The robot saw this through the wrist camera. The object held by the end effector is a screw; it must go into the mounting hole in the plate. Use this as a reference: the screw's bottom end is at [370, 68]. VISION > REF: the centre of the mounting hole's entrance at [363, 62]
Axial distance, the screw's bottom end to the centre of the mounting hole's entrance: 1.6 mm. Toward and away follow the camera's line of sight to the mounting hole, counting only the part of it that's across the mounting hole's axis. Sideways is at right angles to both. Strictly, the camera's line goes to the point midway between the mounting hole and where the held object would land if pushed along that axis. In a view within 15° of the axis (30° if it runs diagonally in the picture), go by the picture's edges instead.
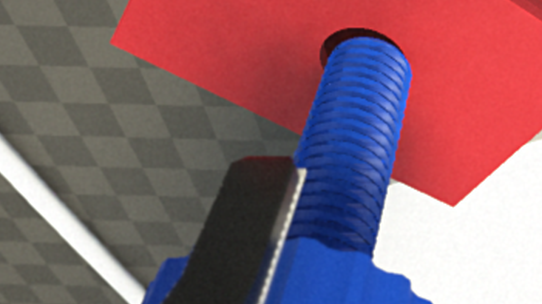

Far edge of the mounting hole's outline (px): [355, 92]
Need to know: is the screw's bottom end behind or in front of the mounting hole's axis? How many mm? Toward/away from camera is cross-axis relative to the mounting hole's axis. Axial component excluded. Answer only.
In front, 0.6 mm
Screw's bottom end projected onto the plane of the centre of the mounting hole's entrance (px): [372, 62]
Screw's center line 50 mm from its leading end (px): [306, 299]
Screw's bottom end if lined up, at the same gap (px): [361, 68]
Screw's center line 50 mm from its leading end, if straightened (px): [306, 299]
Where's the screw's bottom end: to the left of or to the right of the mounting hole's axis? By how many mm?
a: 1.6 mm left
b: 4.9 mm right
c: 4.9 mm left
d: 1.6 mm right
d
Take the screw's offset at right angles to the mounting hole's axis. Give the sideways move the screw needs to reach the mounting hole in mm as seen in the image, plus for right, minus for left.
-1.6 mm
